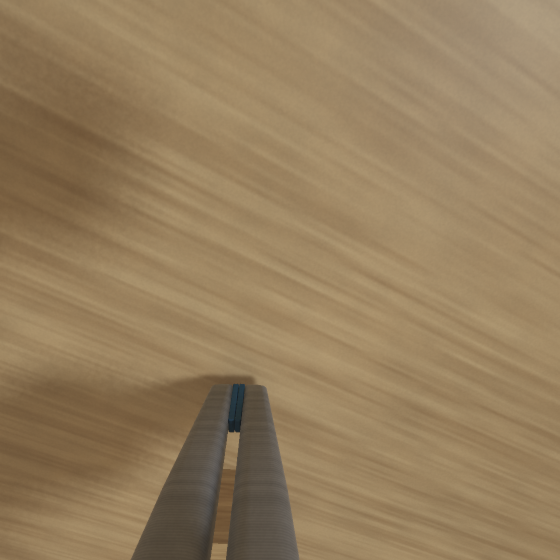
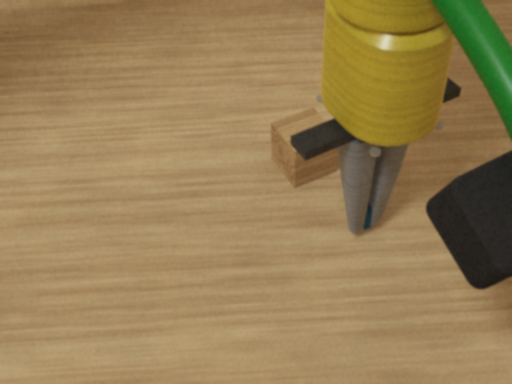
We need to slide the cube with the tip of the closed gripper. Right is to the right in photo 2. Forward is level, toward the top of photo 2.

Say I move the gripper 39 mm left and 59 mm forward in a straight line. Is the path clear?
No
